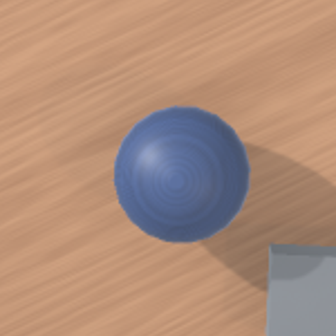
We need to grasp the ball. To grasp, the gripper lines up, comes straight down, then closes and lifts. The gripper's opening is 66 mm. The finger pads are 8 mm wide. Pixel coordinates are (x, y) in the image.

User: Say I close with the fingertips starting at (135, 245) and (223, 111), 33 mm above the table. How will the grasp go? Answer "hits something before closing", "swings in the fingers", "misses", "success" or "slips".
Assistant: success
